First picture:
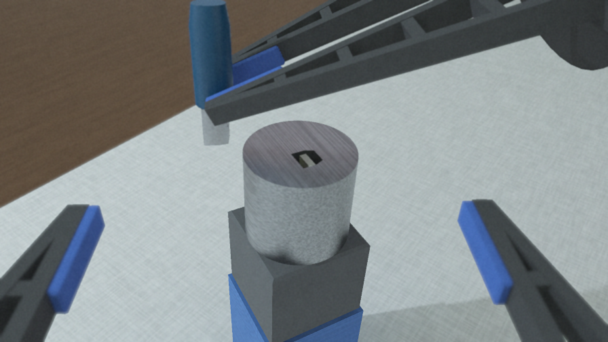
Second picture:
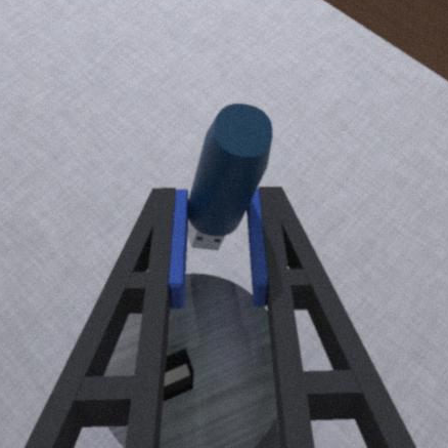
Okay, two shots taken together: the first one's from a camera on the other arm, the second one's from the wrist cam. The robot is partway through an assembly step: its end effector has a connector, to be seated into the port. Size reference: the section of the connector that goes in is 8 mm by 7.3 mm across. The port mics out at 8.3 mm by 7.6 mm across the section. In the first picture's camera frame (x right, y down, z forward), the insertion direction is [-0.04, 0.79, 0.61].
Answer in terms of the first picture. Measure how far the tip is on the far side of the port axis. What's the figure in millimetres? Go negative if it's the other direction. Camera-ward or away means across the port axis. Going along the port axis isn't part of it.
4.7

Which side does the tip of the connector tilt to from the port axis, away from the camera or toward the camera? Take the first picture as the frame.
toward

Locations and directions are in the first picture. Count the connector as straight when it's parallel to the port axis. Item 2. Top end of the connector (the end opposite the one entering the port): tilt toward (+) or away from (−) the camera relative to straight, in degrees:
-9°

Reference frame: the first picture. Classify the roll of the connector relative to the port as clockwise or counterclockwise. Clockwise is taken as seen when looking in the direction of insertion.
clockwise

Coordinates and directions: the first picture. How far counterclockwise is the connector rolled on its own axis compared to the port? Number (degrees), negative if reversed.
-25

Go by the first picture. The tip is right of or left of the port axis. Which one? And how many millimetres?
left, 27.9 mm

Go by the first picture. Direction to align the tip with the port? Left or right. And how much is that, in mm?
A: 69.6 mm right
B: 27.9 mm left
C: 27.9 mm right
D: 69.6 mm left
C

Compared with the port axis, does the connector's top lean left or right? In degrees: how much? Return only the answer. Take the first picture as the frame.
left, 1 degree
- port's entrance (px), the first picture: [307, 158]
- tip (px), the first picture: [217, 140]
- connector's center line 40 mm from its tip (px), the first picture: [208, 6]
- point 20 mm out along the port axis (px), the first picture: [311, 101]
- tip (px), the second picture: [206, 233]
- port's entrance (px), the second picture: [172, 375]
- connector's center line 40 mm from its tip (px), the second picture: [242, 133]
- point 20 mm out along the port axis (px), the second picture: [164, 355]
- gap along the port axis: 3.5 mm
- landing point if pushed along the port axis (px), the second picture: [206, 239]
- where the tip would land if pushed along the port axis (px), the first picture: [218, 149]
